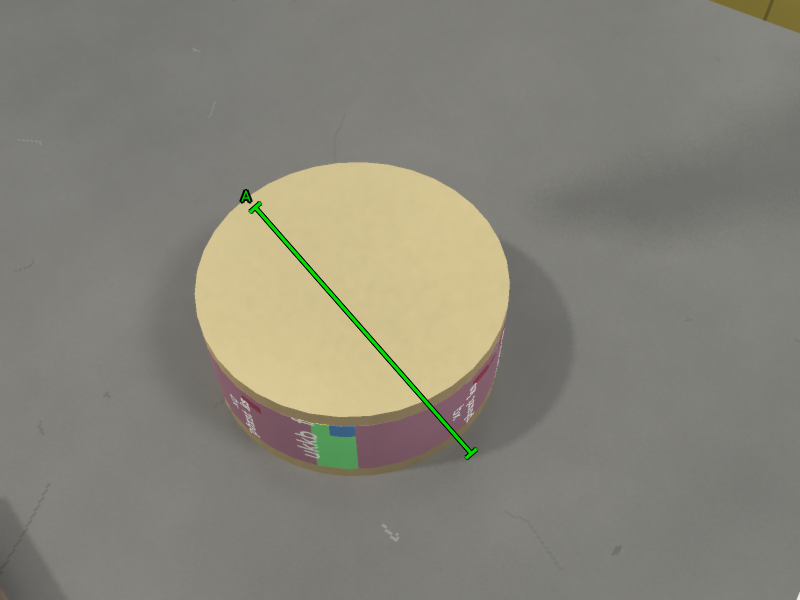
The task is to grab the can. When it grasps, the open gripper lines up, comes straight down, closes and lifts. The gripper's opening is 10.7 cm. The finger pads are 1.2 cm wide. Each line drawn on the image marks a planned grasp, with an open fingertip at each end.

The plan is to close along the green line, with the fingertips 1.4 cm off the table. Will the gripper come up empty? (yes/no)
no
